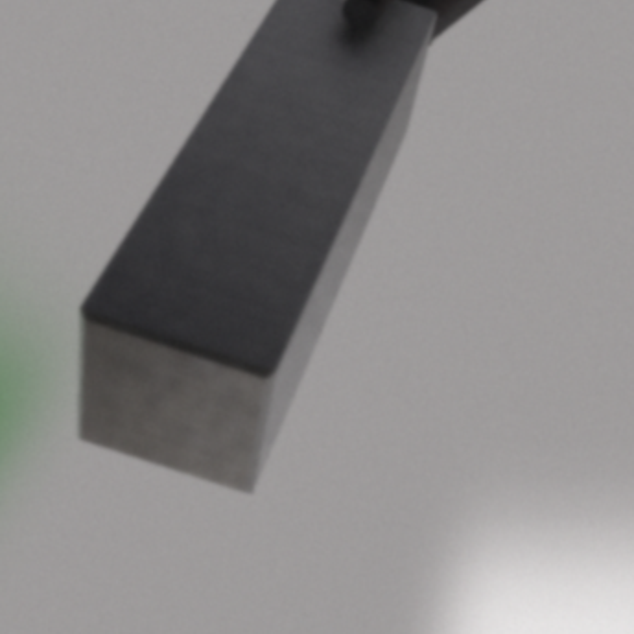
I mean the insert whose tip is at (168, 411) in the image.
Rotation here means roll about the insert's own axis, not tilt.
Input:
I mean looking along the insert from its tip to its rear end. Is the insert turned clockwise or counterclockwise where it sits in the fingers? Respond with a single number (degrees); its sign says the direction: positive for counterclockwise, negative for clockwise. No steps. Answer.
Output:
3.6
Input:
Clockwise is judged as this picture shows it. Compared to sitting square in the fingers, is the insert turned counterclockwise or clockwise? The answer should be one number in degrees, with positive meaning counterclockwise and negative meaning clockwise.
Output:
3.6
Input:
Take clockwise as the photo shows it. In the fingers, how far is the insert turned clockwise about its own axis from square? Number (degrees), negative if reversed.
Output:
-3.6
